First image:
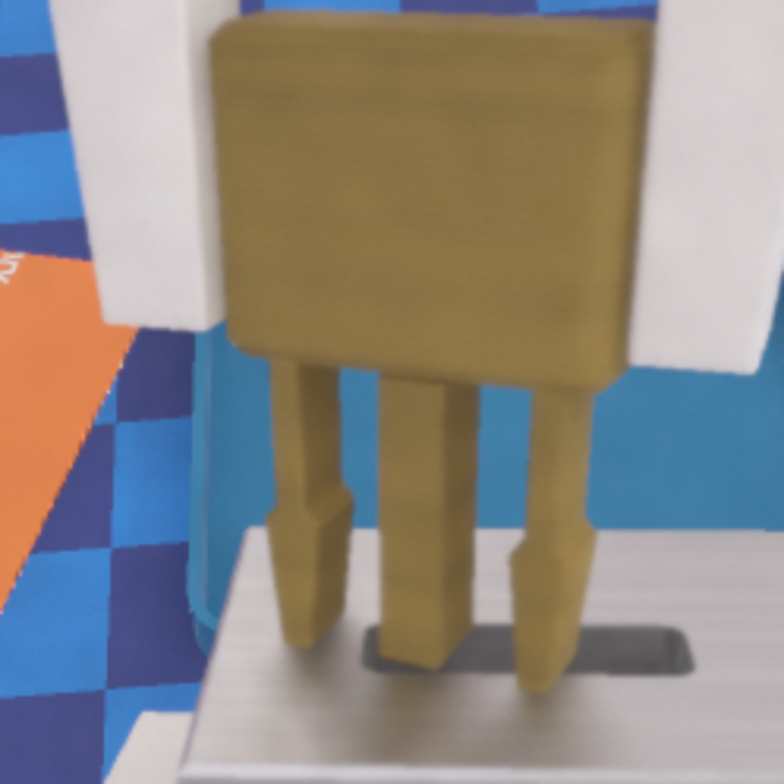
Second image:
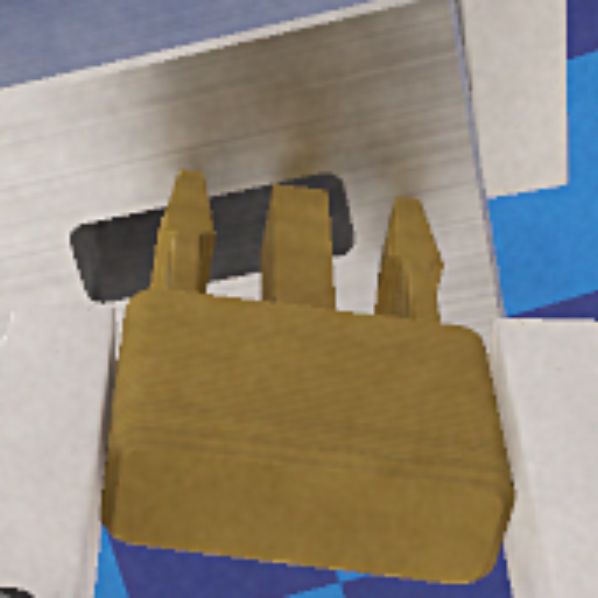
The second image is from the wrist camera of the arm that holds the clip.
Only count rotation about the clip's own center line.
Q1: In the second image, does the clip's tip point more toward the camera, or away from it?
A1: Away
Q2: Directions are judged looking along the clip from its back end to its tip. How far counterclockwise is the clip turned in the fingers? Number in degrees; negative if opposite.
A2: -6
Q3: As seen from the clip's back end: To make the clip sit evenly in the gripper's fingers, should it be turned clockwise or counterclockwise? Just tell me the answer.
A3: Counterclockwise
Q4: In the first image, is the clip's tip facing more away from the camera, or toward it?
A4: Away
